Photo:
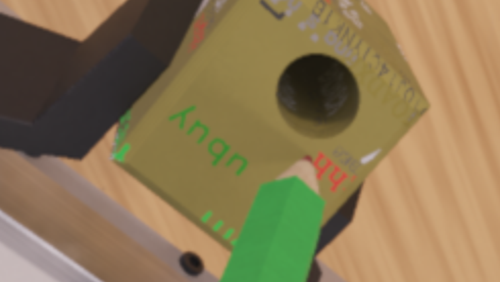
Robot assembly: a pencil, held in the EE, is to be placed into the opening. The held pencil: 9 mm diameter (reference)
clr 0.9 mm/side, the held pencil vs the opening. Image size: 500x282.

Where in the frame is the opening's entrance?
[318, 97]
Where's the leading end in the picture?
[308, 158]
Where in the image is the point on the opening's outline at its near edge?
[308, 53]
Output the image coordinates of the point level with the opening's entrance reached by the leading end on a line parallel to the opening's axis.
[308, 157]
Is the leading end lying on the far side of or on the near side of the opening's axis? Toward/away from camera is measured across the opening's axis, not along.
Far side
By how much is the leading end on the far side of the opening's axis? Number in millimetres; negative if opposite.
7
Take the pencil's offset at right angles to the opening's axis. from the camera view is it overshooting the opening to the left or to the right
to the left
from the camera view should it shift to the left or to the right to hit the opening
to the right
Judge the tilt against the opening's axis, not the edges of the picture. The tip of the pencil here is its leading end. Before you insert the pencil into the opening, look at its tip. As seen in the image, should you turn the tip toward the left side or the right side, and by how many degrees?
The left side, 11 degrees
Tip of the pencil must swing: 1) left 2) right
1
